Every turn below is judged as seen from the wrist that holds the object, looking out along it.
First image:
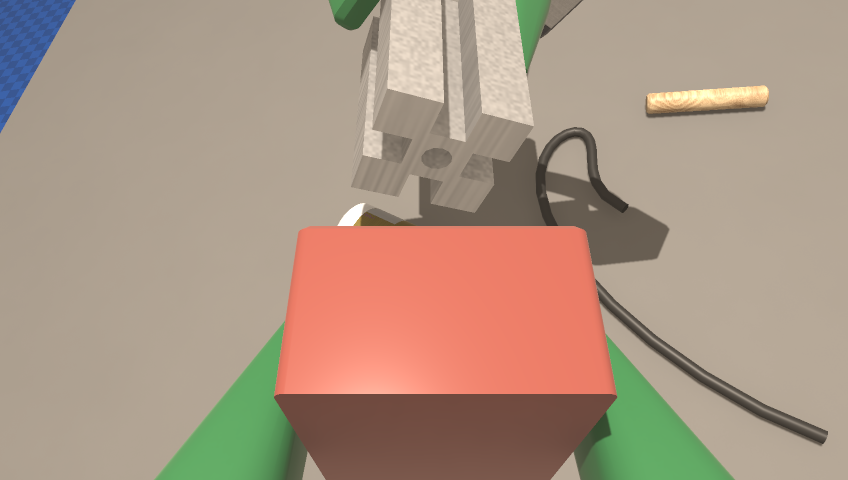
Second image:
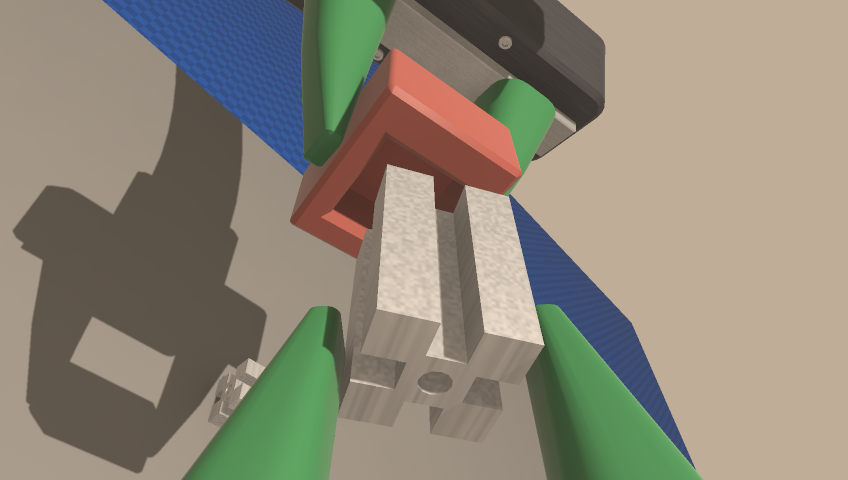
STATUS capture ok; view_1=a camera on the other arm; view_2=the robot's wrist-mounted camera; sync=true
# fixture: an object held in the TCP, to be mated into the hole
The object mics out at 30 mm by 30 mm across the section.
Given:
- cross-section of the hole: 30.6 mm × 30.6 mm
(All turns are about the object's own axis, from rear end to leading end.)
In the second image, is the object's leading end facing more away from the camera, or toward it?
Away
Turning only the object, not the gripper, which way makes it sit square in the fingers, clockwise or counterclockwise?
Counterclockwise
